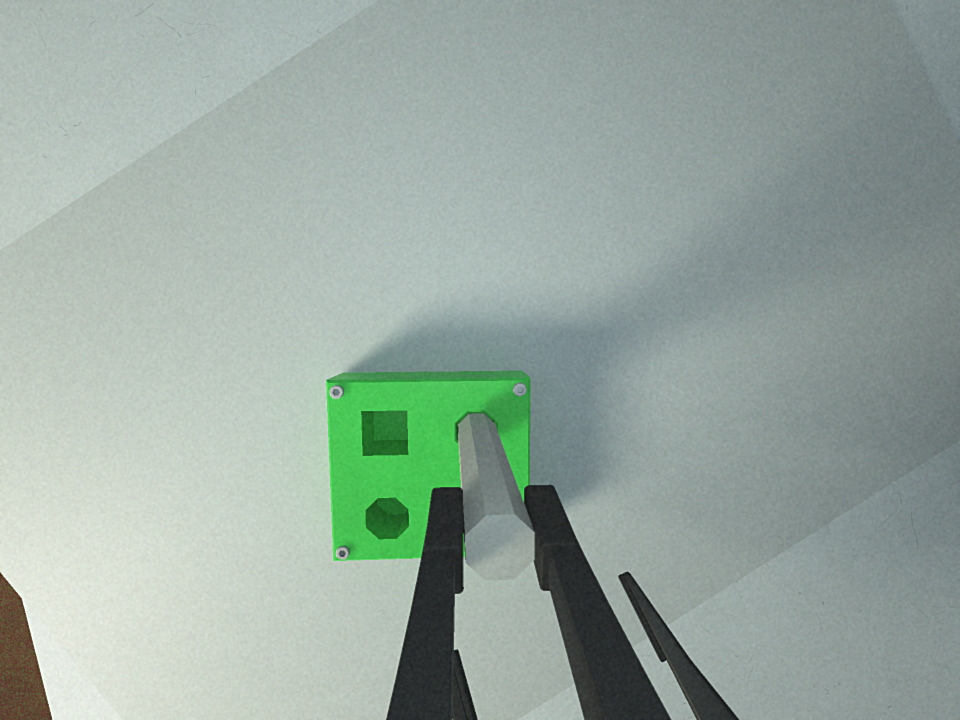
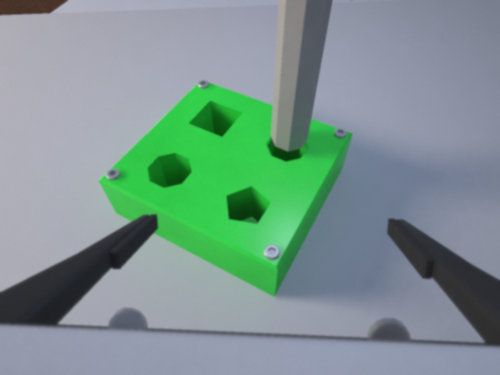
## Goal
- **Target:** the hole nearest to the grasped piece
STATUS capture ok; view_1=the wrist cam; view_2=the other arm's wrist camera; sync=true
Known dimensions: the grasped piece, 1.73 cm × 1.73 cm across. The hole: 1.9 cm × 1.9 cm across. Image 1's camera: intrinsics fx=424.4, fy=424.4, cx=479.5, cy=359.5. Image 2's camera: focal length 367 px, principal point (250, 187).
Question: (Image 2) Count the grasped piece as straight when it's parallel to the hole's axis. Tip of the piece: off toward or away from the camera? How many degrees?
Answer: Away, 3°

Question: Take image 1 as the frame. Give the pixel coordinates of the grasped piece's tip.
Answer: (476, 431)

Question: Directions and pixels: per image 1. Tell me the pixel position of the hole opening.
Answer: (476, 431)

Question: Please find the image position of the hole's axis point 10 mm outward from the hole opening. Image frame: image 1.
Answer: (476, 437)

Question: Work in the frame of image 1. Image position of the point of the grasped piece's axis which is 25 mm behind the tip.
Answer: (480, 449)

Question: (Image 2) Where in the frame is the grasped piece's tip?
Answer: (289, 137)

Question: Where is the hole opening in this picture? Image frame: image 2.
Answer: (287, 145)

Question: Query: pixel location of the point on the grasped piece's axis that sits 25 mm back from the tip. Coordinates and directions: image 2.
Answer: (293, 99)

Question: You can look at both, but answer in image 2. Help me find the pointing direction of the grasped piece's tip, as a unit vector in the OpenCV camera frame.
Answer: [0.01, 0.56, 0.83]

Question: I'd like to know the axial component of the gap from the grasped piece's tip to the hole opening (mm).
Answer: 4.9

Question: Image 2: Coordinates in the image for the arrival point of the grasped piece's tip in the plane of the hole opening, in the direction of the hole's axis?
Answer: (288, 143)

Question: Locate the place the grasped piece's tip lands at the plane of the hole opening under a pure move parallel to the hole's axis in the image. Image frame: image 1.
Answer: (476, 428)
